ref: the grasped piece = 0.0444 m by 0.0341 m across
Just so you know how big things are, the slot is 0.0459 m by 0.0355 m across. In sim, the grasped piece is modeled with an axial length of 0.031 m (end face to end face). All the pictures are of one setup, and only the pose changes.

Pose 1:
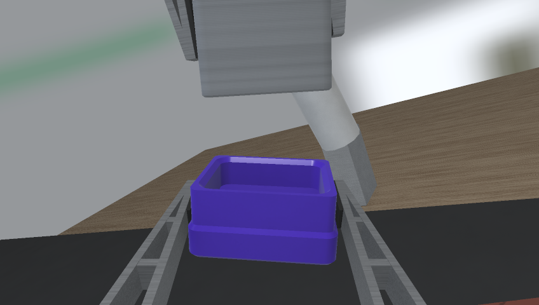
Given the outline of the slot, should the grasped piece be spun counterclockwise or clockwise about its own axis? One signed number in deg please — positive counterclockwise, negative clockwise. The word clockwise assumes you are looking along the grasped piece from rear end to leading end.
-9

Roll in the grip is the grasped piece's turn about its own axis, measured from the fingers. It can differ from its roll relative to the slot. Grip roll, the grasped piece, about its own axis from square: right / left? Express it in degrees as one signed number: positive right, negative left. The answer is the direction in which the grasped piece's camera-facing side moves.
9

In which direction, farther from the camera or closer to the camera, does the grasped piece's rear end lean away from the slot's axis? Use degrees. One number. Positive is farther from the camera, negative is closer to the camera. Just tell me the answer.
1

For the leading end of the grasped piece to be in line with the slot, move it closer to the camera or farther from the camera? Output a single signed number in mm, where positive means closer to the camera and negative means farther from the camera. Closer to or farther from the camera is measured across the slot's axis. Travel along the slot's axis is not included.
-2.4
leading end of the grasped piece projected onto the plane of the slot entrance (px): (264, 174)

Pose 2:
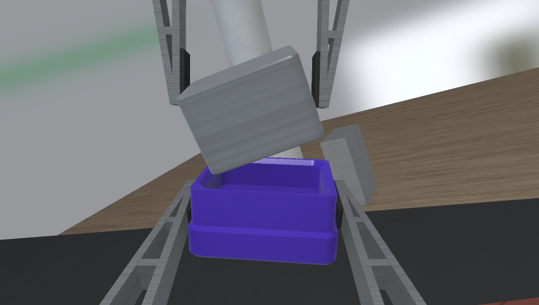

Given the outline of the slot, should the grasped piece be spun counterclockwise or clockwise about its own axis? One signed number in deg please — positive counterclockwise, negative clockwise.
-6

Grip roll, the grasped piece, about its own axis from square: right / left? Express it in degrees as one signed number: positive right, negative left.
1

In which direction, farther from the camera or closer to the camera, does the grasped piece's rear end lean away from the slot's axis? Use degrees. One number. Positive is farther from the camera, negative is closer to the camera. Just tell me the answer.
-6

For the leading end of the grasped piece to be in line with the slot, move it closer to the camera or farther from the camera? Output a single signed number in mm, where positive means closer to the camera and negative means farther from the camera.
0.4
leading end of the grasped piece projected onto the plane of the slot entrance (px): (266, 172)

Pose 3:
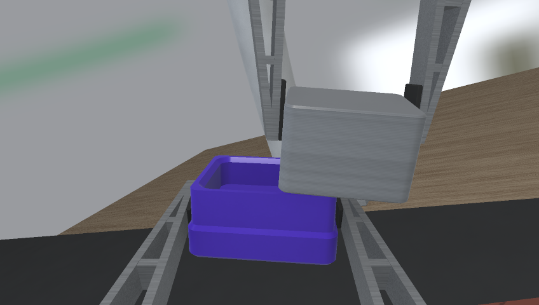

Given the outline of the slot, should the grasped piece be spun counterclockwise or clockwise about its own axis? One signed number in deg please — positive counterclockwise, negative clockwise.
0

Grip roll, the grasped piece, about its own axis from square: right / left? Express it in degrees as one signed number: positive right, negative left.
-11

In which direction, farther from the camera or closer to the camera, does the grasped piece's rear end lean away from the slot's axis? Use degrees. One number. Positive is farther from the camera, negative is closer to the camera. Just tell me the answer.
-4

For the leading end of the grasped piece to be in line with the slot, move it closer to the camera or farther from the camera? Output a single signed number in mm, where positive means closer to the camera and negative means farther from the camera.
-7.8
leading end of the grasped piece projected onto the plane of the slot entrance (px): (337, 183)

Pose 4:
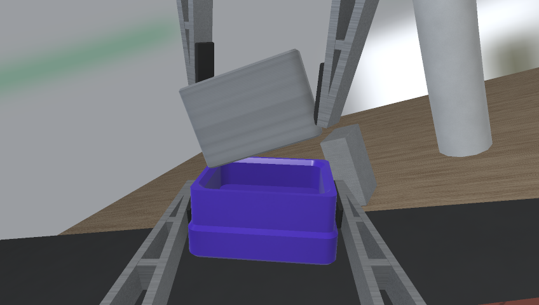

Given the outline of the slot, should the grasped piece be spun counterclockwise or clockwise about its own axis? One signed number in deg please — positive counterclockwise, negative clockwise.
1

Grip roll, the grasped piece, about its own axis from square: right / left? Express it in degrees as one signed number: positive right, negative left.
31

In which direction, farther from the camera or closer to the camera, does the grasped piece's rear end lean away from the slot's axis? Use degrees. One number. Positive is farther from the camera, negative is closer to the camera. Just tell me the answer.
3

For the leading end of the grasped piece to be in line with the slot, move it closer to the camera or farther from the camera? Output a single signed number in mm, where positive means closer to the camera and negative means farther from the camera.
-0.2
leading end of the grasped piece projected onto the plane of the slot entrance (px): (267, 172)

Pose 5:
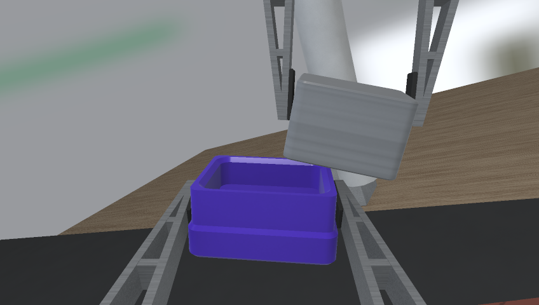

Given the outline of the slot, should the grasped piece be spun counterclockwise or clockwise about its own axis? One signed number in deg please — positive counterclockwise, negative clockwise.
4

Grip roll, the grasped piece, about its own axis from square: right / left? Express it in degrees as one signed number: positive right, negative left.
0

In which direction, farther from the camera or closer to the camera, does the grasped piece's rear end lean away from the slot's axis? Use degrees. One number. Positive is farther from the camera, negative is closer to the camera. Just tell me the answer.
-1

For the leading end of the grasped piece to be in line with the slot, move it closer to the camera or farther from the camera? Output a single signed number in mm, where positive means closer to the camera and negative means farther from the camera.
9.8
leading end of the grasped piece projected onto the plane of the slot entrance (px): (336, 168)

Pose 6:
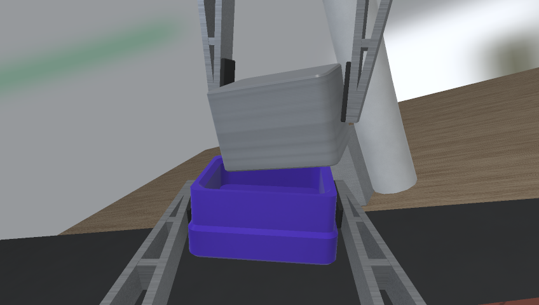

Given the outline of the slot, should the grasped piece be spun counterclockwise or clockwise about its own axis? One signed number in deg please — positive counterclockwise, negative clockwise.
15

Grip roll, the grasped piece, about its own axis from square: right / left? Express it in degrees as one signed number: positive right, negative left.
0

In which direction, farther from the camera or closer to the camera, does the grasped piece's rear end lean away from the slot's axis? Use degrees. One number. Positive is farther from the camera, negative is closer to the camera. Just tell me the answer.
-1

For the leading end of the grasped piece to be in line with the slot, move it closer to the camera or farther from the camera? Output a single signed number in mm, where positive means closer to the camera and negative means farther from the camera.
-2.5
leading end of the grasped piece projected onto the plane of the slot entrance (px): (289, 175)

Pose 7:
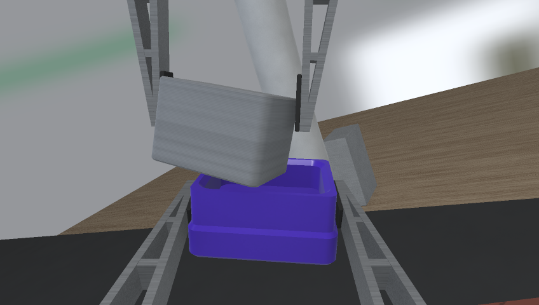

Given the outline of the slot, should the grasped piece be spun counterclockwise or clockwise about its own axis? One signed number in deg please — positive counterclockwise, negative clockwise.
17

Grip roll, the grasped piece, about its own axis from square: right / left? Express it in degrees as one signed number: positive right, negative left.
-16

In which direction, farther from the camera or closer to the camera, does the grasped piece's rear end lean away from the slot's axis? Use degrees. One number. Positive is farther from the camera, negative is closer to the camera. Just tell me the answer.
5

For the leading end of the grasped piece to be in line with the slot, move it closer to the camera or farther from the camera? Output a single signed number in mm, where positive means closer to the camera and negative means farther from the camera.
-4.6
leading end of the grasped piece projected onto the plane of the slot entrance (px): (222, 177)
